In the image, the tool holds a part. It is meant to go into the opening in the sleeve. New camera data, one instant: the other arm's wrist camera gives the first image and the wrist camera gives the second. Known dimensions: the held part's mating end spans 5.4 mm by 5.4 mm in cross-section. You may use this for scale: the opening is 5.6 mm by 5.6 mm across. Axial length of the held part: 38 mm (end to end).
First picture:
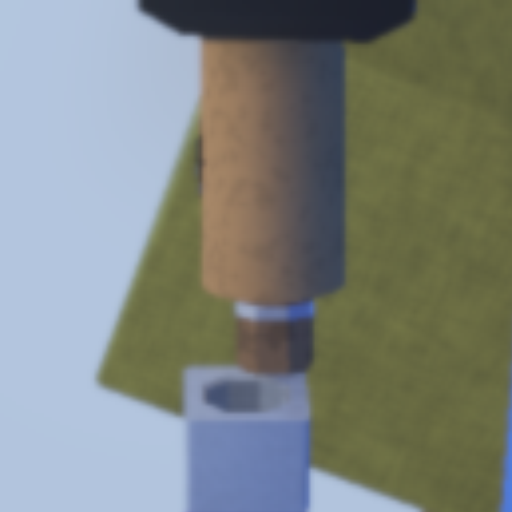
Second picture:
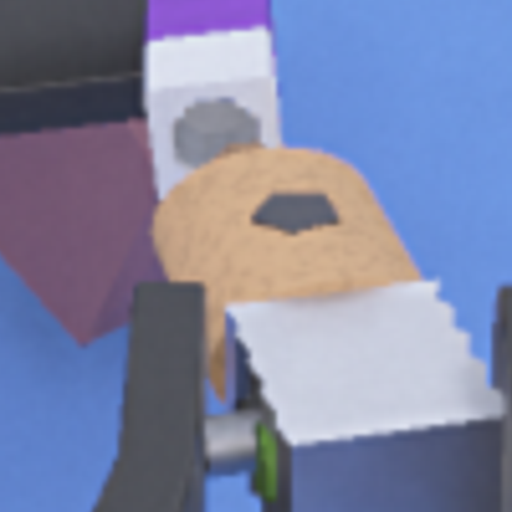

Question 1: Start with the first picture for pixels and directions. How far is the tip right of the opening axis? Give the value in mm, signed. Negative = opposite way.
2.1
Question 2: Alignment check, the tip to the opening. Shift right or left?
left
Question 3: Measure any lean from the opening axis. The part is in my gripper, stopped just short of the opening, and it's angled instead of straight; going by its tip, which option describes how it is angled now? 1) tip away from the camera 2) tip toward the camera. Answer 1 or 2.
2
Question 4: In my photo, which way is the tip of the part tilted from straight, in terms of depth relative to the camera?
Toward the camera
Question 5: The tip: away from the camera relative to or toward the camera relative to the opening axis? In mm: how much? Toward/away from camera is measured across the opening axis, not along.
away, 1.6 mm
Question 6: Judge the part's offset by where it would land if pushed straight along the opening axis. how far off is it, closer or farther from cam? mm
farther, 1.6 mm
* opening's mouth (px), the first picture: (245, 393)
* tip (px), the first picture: (275, 367)
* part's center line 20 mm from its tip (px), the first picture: (272, 87)
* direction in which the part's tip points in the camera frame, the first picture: [0.01, 1.00, 0.10]
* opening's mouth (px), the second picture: (216, 140)
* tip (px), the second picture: (242, 174)
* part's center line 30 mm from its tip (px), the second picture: (358, 411)
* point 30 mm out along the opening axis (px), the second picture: (224, 394)
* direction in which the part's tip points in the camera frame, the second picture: [-0.24, -0.27, 0.93]
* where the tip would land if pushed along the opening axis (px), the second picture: (241, 165)
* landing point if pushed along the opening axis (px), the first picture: (275, 384)
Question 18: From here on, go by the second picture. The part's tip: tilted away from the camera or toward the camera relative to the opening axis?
away
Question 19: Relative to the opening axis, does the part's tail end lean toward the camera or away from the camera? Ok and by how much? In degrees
toward, 2 degrees
